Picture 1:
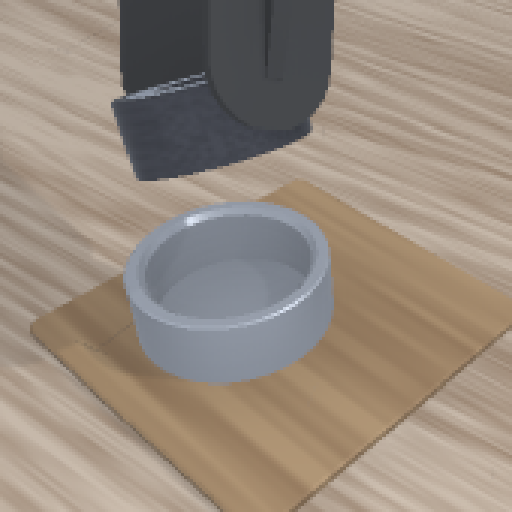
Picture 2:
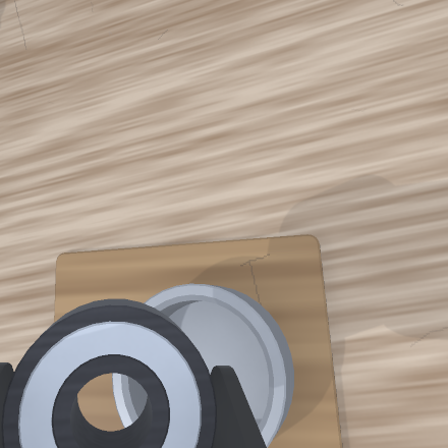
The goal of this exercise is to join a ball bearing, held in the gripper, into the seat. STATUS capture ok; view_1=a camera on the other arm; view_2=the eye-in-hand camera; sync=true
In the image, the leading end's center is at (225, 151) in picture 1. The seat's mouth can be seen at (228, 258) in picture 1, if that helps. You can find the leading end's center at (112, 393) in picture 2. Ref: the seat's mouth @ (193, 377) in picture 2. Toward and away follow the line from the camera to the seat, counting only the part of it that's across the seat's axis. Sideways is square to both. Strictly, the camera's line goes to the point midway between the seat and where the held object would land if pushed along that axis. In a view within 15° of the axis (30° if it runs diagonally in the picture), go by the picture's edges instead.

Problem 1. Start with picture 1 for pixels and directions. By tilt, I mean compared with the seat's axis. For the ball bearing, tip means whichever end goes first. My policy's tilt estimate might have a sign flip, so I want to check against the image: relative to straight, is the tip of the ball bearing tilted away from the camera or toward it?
The tip is tilted toward the camera.
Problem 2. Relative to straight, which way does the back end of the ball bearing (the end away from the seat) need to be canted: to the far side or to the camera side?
Camera side
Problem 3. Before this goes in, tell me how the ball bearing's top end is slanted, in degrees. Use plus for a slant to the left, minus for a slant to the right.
+8.2°
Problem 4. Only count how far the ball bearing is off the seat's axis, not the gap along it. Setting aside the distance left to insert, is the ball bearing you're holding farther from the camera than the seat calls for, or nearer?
Nearer
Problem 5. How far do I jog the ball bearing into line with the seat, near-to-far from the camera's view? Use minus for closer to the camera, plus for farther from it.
+5.3 mm
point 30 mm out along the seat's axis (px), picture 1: (208, 128)
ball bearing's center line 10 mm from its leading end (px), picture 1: (208, 96)
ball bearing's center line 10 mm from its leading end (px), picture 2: (111, 410)
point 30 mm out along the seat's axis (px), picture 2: (139, 401)
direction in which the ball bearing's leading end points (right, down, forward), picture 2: [-0.10, 0.20, 0.98]
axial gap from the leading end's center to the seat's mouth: 28.0 mm
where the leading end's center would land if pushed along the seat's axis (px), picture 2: (168, 373)
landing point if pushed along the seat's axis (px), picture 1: (244, 273)
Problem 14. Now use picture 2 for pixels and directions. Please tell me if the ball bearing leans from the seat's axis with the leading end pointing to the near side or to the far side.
far side
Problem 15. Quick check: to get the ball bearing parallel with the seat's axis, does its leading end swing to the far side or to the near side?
near side
